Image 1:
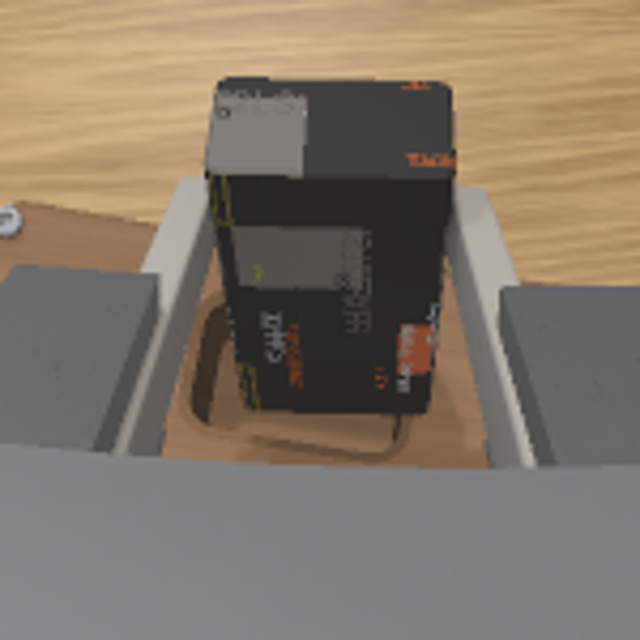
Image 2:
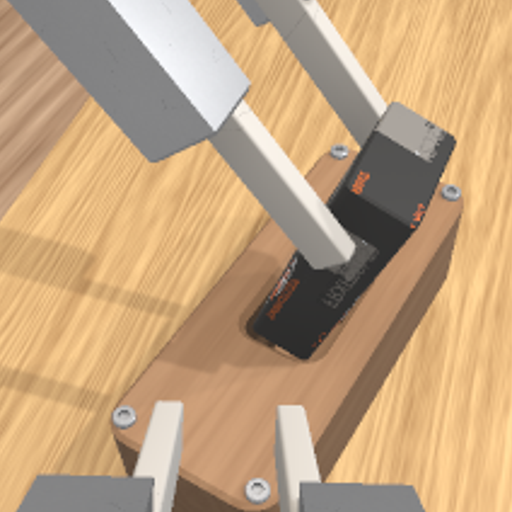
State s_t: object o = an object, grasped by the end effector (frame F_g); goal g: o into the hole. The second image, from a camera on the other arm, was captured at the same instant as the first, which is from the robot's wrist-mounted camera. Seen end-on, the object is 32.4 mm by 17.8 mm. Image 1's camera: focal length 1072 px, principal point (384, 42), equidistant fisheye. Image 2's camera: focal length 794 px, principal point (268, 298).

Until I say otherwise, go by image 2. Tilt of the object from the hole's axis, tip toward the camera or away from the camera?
Away

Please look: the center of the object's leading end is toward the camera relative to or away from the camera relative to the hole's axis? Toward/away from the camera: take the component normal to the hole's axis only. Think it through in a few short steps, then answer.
Tip at (300, 305), hole at (308, 298)
Gap along the axis ≈ 4.8 mm
Pushed straight in, it lands at (300, 315)
Its miss has a component of 17.1 px toward the camera
Scale that way ≈ 2.71 px/mm
Offset = 17.1 / 2.71 = 6.3 mm
Final answer: Toward

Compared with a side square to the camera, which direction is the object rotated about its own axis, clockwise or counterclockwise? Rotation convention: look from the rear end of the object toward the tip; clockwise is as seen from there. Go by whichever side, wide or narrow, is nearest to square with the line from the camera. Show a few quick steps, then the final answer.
Across its tip, its midline runs from (275, 289) to (325, 320)
Square to the camera, that would run from (276, 287) to (324, 322)
So it's rolled about 6° counterclockwise
Final answer: Counterclockwise

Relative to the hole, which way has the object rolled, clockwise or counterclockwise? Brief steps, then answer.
Across its tip, its midline runs from (275, 289) to (325, 320)
Matched to the hole, that would run from (276, 287) to (323, 322)
So it's rolled about 7° counterclockwise
Final answer: Counterclockwise

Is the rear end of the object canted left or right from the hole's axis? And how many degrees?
Right, 20°

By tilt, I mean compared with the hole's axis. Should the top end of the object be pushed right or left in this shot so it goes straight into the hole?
Left.
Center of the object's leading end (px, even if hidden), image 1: (337, 372)
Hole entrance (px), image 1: (300, 375)
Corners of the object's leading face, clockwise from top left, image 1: (252, 330), (424, 334), (426, 414), (245, 409)
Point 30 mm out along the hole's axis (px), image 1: (293, 346)
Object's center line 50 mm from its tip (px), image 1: (332, 192)
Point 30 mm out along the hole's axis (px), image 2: (310, 226)
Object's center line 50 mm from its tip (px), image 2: (377, 199)
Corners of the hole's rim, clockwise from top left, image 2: (305, 241), (374, 270), (312, 363), (238, 328)
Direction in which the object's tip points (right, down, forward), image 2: [-0.32, 0.49, 0.81]
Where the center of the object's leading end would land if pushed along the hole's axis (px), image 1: (337, 376)
